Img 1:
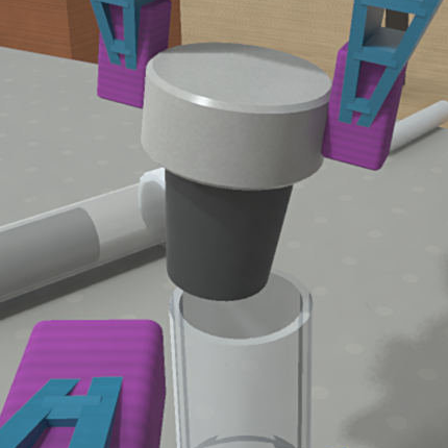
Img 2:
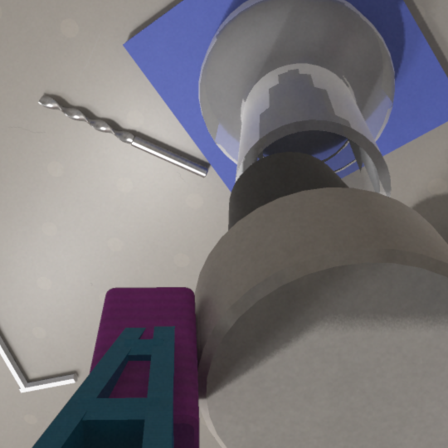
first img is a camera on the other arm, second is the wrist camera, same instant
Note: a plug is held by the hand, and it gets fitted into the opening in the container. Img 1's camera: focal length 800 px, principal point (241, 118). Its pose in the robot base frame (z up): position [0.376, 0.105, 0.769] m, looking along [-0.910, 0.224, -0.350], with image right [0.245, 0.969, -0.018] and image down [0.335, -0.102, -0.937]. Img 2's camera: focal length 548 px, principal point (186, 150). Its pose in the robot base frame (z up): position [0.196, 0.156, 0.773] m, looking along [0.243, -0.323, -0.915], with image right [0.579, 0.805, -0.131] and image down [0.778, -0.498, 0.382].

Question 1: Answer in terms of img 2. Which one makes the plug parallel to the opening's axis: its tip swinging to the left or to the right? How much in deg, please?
8 degrees right
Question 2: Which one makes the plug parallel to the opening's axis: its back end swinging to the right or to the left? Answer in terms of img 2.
left
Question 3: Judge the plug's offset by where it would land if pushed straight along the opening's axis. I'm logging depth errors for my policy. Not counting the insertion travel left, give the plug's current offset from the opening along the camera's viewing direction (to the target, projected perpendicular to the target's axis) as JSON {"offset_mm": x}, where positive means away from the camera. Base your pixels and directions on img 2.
{"offset_mm": -1}
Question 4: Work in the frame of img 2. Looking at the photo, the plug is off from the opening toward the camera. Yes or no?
Yes
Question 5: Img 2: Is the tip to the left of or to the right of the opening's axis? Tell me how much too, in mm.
5 mm left
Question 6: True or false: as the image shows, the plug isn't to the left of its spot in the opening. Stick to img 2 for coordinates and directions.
False
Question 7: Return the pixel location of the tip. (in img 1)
(217, 270)
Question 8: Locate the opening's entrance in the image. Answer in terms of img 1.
(240, 301)
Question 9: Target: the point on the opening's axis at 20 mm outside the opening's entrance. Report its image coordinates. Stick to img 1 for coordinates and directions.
(239, 213)
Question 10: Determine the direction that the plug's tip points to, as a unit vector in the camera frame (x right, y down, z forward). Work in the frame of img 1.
[-0.11, 0.92, 0.39]
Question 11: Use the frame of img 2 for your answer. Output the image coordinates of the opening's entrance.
(311, 191)
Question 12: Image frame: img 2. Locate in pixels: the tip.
(286, 204)
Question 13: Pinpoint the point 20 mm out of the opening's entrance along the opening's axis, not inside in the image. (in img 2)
(321, 249)
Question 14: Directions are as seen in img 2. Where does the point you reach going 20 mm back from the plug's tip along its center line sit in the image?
(309, 268)
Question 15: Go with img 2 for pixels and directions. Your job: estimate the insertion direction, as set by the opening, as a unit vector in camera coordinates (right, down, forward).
[0.13, -0.38, 0.91]
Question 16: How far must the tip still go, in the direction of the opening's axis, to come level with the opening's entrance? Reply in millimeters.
6 mm
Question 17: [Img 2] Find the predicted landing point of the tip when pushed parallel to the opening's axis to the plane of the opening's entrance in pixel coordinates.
(284, 189)
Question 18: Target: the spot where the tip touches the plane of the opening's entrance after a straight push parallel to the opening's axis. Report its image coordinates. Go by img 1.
(218, 296)
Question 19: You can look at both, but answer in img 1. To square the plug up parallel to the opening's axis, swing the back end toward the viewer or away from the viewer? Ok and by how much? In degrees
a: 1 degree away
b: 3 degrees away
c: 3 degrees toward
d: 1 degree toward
b
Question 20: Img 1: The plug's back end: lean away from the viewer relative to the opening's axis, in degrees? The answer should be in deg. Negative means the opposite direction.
-3
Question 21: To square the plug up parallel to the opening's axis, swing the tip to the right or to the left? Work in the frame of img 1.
right
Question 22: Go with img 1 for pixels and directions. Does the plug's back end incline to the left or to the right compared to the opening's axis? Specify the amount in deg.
8 degrees right
